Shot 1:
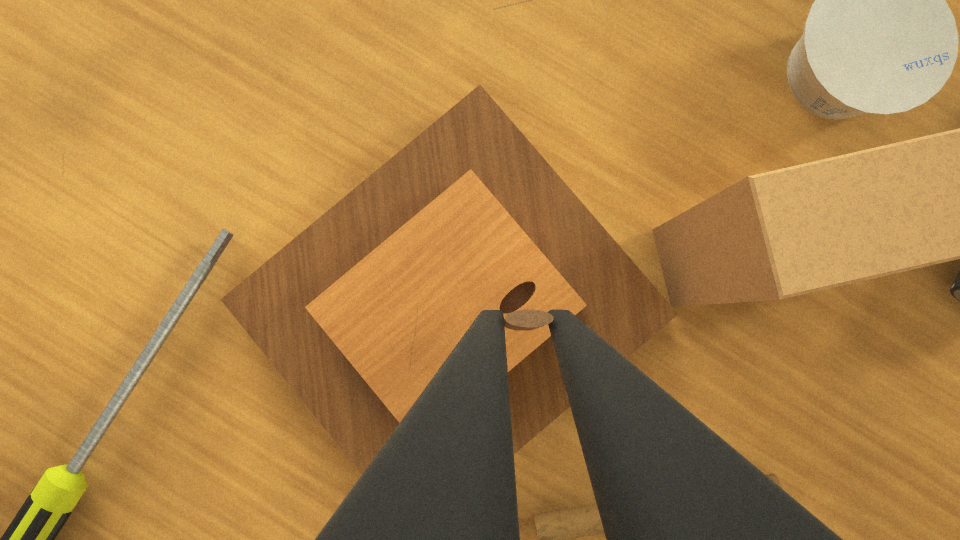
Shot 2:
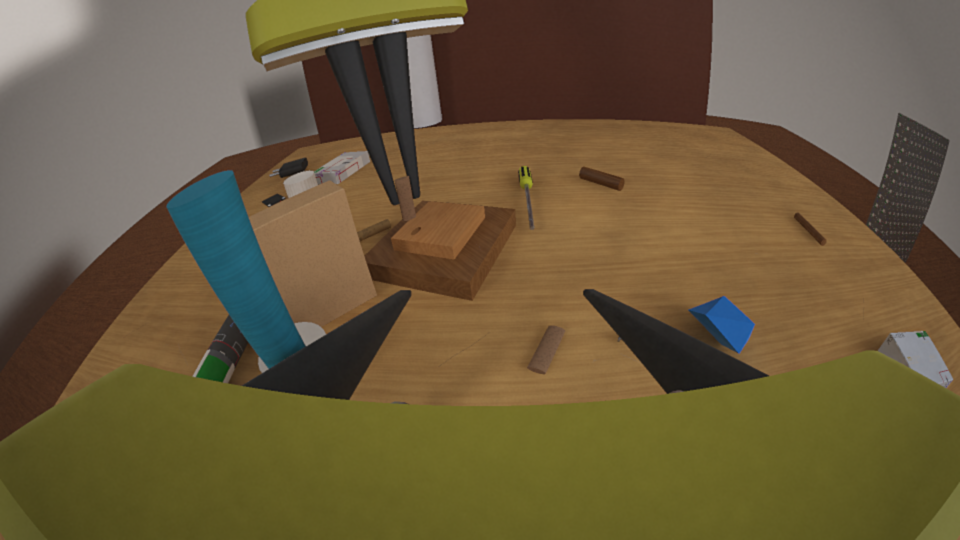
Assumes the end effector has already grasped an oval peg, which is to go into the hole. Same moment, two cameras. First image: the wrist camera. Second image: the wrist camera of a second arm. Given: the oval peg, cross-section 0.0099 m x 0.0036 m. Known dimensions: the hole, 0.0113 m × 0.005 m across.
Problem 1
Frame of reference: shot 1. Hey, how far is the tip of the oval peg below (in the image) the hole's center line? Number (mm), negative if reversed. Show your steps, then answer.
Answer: Tip at (522, 323), hole at (517, 297)
Gap along the axis ≈ 7.2 mm
Pushed straight in, it lands at (521, 323)
Its miss has a component of 25.8 px down in the image
Scale that way ≈ 3.9 px/mm
Offset = 25.8 / 3.9 = 6.6 mm
=> 6.6
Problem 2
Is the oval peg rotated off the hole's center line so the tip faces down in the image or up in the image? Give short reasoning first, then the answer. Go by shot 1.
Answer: Tip at (522, 323)
30 mm back along its center line: (529, 318)
If it were straight, that would be at (529, 324)
The difference has a component of 5.6 px up in the image
At about 4.93 px/mm, that's 5.6 / 4.93 = 1.1 mm
Its tail end leans asin(1.1 / 30) = 2° that way, so its tip points down in the image
=> down
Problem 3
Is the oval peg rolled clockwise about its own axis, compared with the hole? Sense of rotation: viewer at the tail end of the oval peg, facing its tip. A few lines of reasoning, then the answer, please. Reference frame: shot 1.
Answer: Across its tip, its midline runs from (522, 316) to (522, 330)
Matched to the hole, that would run from (517, 317) to (527, 328)
So it's rolled about 40° clockwise
=> yes
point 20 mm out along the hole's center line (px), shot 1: (520, 294)
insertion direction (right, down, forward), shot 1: [0.02, 0.07, 1.00]
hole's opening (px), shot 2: (415, 231)
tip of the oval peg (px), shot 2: (409, 218)
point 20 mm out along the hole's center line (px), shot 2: (410, 205)
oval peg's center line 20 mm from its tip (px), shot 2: (404, 192)
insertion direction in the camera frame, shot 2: [0.10, 0.80, 0.60]
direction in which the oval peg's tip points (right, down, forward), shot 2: [0.08, 0.78, 0.62]
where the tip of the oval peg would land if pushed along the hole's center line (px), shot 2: (411, 227)
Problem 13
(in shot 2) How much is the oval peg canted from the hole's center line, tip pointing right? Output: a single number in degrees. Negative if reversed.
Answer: -1
